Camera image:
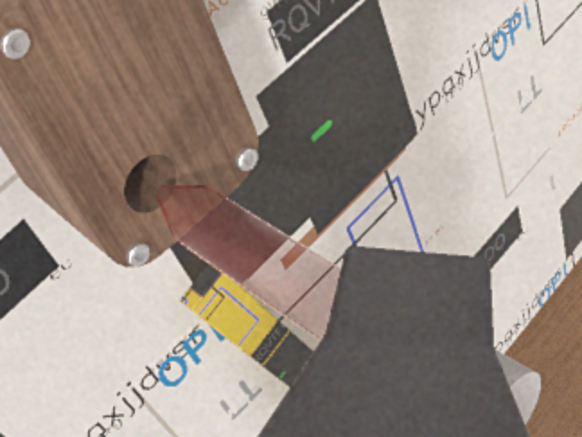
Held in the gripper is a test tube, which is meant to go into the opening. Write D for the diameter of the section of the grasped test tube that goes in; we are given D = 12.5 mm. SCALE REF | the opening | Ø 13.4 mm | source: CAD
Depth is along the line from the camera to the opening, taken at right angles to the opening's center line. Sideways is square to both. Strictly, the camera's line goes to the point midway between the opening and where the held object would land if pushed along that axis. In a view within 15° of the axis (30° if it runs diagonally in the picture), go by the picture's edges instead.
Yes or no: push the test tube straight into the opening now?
Yes. It's lined up and straight, so push it straight in.
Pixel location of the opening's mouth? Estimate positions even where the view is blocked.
(150, 183)
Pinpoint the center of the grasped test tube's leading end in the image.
(162, 192)
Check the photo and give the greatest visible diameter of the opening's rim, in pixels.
63
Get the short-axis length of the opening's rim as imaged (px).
47
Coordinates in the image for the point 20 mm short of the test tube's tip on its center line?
(221, 232)
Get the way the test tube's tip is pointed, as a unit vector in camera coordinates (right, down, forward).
[-0.71, -0.31, 0.63]
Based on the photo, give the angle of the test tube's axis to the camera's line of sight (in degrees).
43.3
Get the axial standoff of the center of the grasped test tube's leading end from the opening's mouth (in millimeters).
4.1
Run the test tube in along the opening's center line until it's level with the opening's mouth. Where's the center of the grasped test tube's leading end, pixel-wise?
(151, 184)
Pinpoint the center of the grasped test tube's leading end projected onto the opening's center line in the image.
(161, 191)
